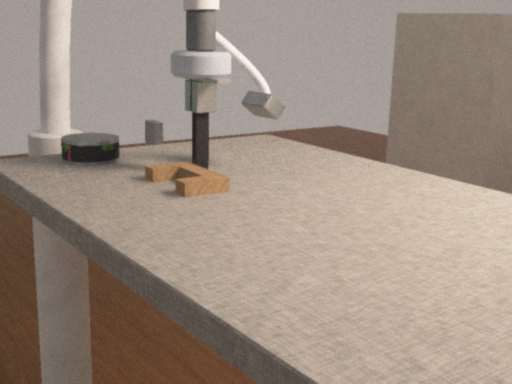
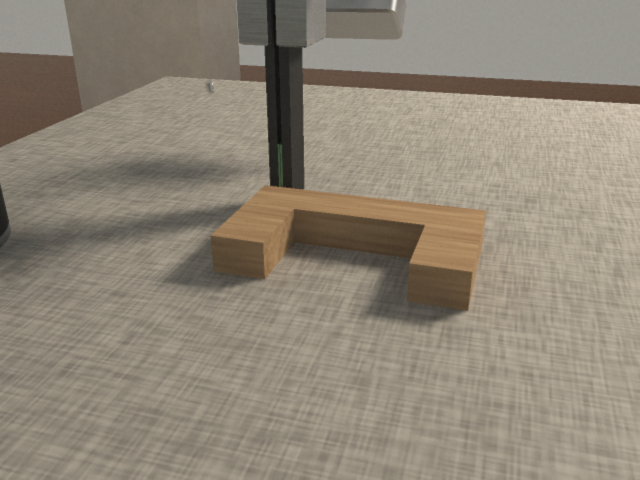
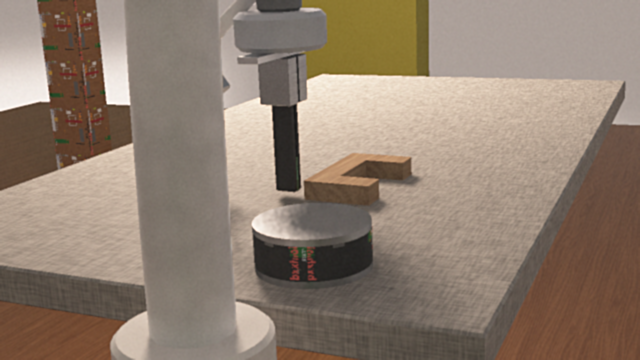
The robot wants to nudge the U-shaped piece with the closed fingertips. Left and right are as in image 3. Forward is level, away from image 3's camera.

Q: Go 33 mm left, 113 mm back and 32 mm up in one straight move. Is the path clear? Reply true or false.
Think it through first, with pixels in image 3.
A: Path of the gripper's tip: (288, 190) to (240, 191)
Height above the table: 6 mm to 38 mm
Nothing is in the way.
Answer: true
